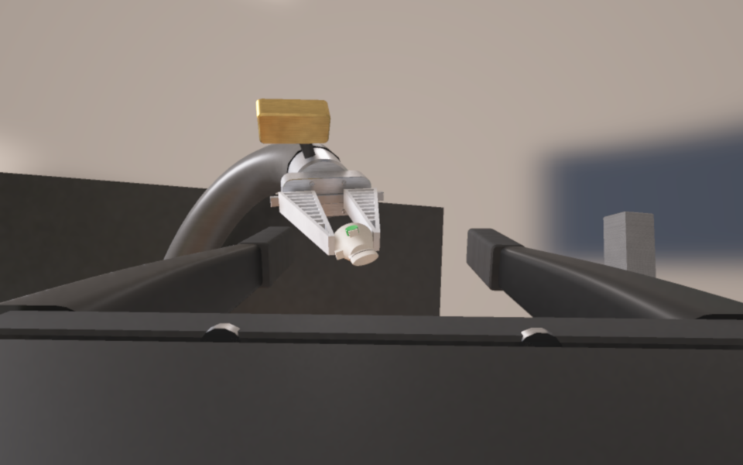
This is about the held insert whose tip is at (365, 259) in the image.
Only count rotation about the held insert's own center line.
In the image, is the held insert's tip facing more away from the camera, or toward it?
toward
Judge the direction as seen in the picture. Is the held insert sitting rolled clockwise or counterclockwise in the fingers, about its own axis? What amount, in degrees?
14° counterclockwise
